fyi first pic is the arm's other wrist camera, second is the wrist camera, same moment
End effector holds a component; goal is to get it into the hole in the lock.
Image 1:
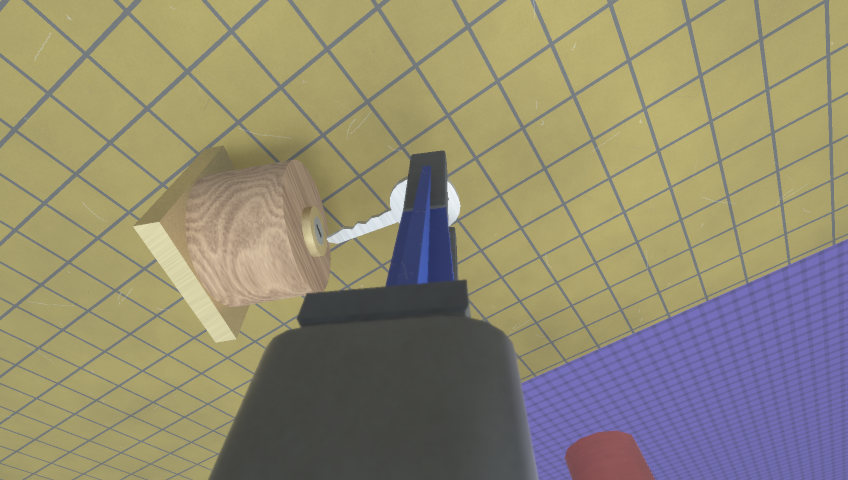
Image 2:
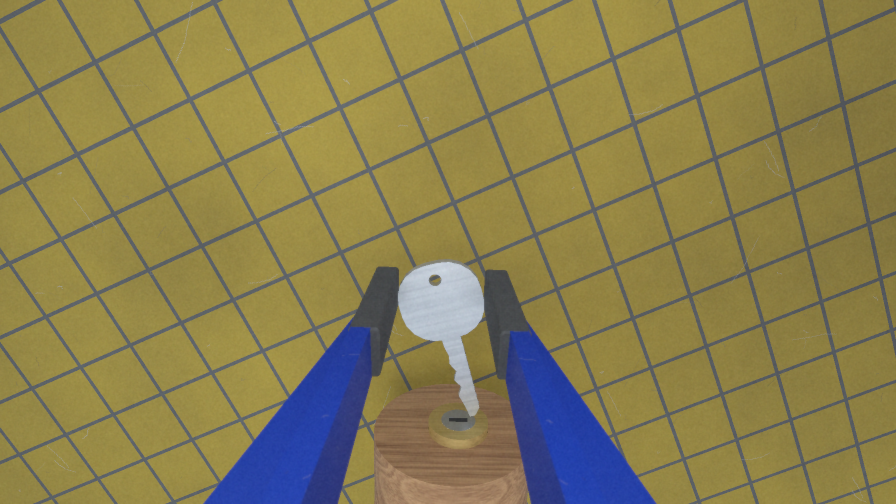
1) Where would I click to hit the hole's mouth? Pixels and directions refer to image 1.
(318, 230)

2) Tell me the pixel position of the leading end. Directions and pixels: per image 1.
(328, 239)

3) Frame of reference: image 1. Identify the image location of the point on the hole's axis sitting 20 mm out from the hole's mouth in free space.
(365, 222)

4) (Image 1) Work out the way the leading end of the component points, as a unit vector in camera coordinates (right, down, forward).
[-0.91, 0.31, 0.27]

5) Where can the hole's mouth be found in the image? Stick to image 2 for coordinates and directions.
(458, 419)

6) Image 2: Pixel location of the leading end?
(472, 413)

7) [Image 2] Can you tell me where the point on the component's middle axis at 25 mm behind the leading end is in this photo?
(456, 355)

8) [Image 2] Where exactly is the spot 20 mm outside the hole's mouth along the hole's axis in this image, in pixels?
(460, 369)

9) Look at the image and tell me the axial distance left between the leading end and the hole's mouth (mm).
2.6

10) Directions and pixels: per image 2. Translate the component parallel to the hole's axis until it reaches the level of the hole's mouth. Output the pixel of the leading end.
(471, 420)

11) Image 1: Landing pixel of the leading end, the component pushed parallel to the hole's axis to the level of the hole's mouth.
(322, 240)

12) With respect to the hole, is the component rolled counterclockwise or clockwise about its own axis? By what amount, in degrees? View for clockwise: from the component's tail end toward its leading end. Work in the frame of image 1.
0°

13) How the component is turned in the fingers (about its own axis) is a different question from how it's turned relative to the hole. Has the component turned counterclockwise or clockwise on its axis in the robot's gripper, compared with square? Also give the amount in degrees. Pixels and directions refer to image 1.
1° counterclockwise

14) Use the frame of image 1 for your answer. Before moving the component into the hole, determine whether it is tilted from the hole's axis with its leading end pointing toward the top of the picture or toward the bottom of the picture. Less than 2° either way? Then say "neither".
down

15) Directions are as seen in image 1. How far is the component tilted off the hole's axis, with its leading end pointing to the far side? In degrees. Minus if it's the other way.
14
